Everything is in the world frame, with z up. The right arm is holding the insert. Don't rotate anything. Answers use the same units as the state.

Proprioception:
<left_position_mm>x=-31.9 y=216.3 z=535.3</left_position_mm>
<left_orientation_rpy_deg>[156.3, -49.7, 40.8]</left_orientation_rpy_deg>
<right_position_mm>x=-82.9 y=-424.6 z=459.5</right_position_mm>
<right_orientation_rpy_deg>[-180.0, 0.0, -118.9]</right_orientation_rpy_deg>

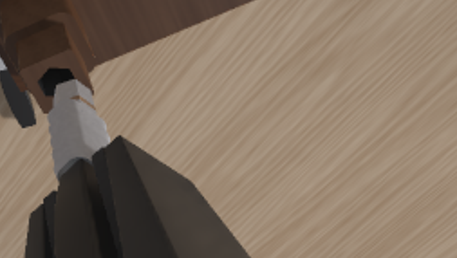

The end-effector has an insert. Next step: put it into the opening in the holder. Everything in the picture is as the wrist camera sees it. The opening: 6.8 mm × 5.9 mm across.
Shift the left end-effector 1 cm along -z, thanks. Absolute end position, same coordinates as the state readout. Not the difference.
x=-31.9 y=216.3 z=525.3

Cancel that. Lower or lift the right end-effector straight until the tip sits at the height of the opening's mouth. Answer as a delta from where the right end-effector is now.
x=0.0 y=0.0 z=-7.0
